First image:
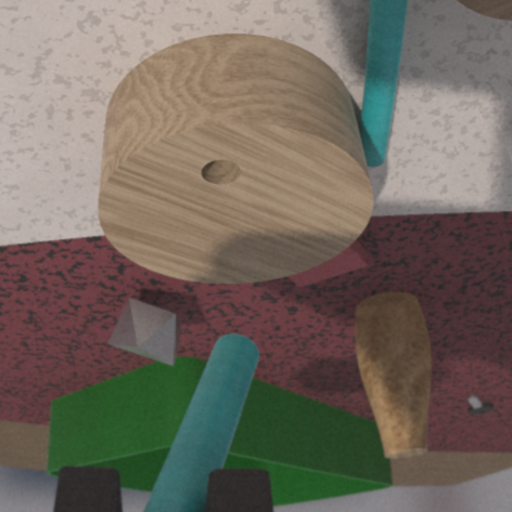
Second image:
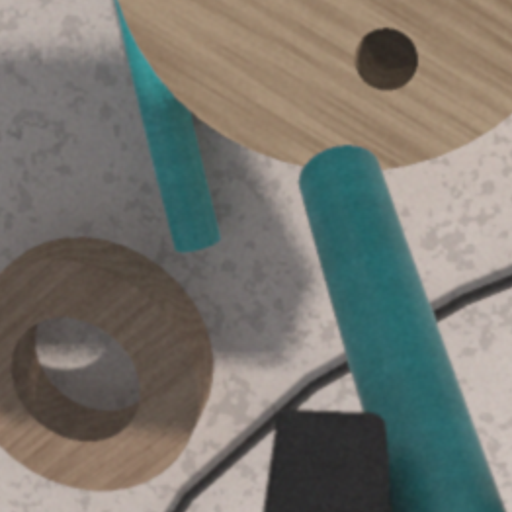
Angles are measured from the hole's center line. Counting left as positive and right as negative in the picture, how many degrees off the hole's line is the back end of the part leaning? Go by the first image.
15°
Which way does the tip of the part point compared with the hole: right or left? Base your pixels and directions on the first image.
Right
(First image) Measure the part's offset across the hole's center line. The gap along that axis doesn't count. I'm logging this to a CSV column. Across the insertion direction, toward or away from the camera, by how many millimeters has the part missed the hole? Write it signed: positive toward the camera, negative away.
4
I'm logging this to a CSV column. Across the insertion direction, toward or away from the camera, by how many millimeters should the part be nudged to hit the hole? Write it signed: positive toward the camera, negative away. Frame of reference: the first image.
-4
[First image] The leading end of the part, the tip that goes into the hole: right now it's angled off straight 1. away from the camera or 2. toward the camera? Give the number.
1
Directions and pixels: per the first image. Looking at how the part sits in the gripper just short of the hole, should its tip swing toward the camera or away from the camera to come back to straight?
Its tip should swing 30° toward the camera.
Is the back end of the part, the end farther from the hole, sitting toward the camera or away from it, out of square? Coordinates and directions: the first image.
Toward the camera
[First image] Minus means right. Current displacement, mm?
-1 mm
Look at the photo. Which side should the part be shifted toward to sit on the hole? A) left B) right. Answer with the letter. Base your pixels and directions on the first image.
A
